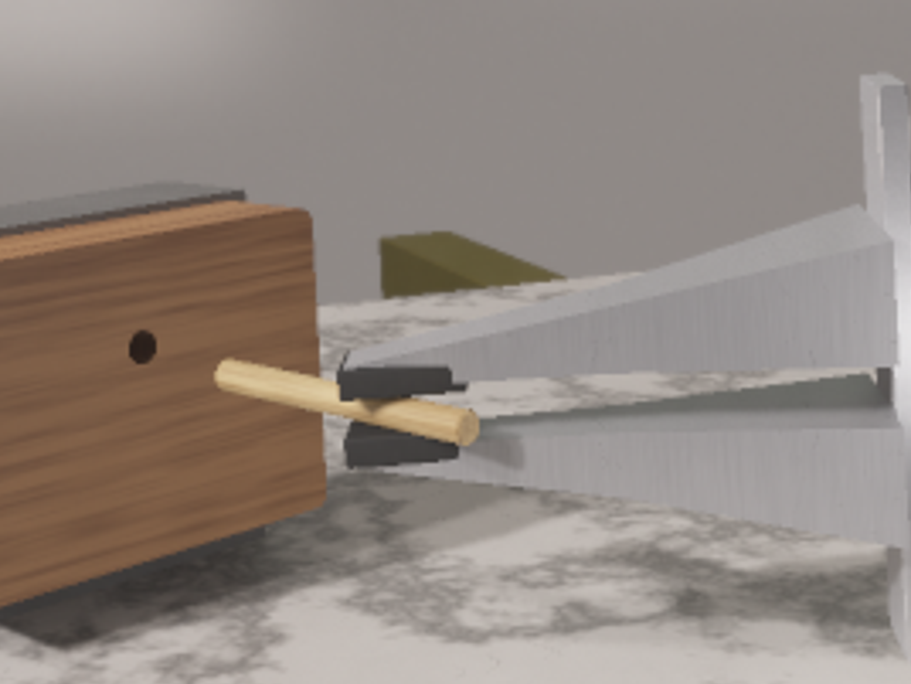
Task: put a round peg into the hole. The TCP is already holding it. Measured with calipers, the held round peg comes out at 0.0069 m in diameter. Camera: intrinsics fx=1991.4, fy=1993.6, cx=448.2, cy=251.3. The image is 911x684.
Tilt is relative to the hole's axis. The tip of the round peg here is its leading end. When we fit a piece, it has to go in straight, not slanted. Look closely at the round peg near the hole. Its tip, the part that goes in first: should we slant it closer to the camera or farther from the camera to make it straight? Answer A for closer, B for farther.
B
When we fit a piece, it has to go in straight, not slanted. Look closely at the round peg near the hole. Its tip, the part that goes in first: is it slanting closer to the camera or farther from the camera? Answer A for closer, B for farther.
A
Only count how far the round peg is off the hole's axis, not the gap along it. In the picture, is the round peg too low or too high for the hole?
It's too low in the picture.
